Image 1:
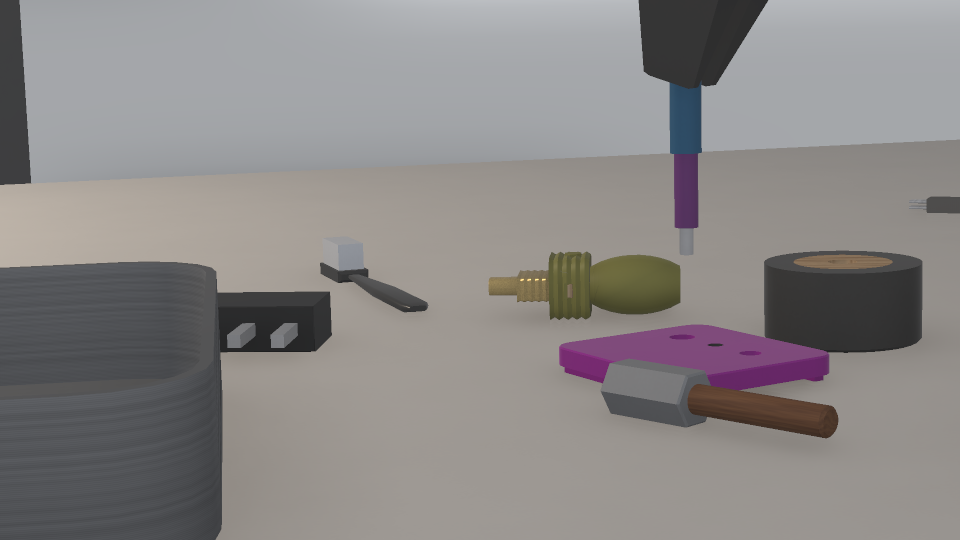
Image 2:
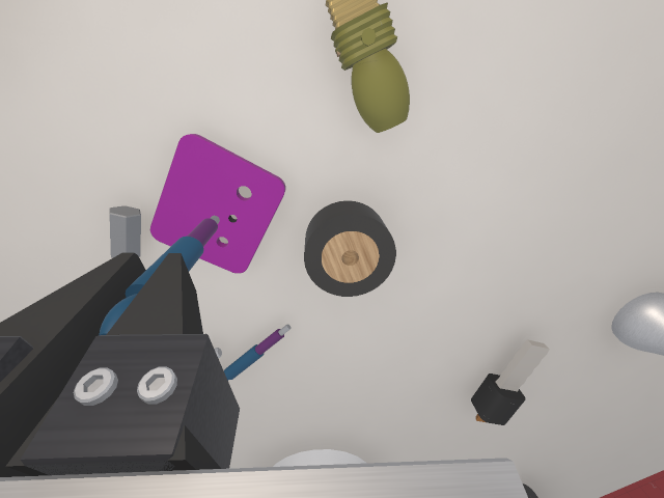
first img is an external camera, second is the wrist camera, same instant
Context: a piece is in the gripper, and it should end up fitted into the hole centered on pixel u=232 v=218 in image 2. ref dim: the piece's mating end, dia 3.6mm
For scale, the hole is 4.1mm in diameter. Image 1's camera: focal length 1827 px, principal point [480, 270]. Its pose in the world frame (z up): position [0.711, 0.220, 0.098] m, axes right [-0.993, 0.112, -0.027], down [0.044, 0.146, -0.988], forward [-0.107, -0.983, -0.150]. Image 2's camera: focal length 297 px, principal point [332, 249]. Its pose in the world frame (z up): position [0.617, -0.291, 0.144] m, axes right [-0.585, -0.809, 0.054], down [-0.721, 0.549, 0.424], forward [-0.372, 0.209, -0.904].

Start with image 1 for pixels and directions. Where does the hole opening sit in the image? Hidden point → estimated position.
[715, 344]

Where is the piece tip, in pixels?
[686, 254]

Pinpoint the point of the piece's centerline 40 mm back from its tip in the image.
[685, 98]

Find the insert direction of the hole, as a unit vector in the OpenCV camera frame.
[0.03, 0.99, 0.15]

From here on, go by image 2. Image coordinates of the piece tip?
[215, 219]

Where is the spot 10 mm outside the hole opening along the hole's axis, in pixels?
[227, 226]

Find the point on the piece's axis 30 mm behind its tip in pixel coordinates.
[185, 252]

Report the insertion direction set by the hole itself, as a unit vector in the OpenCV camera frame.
[-0.05, -0.42, 0.90]

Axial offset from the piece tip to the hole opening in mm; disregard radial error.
23.1 mm

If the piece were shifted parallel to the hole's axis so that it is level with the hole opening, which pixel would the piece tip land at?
[230, 203]

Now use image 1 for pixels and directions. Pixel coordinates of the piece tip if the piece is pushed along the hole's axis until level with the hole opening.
[687, 342]

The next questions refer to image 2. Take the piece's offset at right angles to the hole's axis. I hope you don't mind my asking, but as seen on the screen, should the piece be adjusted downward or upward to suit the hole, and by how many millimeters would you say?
Downward, 7.6 mm

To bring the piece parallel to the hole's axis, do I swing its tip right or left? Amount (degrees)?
0°

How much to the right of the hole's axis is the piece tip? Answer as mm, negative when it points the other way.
-0.1
